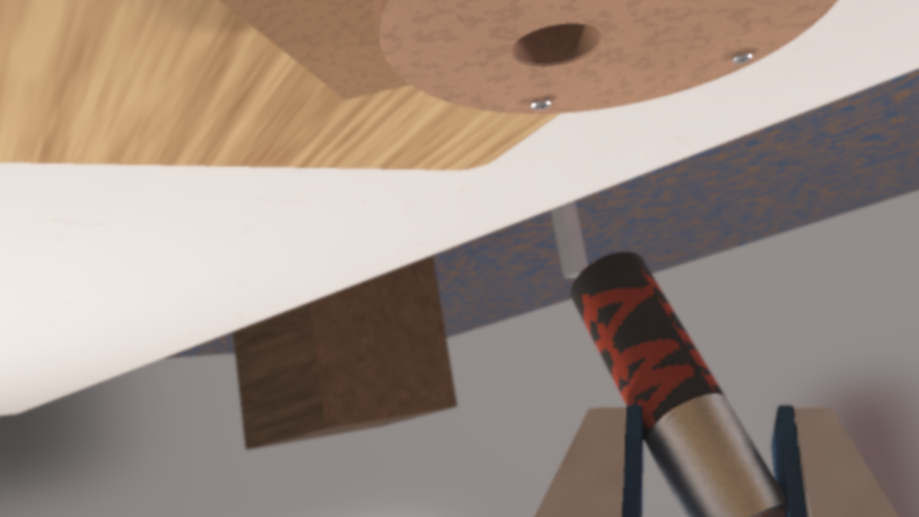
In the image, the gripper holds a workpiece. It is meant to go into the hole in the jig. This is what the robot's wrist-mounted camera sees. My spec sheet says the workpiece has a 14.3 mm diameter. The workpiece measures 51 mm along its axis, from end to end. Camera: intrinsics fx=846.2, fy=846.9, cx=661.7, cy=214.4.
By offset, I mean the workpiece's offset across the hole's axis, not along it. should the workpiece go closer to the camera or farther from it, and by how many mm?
closer to the camera, 3.4 mm
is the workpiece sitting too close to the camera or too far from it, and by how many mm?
too far from the camera, 3.4 mm
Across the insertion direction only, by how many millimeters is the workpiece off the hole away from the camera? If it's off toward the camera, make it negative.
+3.4 mm
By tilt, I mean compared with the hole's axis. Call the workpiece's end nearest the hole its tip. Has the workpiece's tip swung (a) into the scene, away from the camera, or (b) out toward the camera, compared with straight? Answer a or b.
a
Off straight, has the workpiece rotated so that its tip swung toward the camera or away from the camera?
Away from the camera
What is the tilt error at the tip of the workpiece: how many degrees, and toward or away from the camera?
26° away from the camera
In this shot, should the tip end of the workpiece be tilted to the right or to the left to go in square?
It should be tilted to the right.
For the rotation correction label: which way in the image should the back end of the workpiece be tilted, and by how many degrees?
Left, 14°
